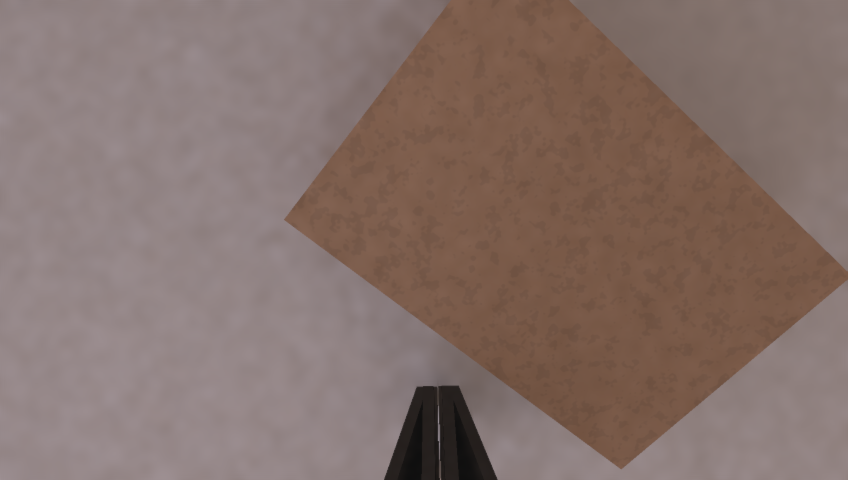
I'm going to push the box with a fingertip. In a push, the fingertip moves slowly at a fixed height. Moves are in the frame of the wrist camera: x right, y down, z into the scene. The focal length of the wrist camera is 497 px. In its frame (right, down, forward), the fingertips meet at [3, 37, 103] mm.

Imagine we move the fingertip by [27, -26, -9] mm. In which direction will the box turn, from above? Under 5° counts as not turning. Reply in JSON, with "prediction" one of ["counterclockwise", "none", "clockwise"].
{"prediction": "counterclockwise"}
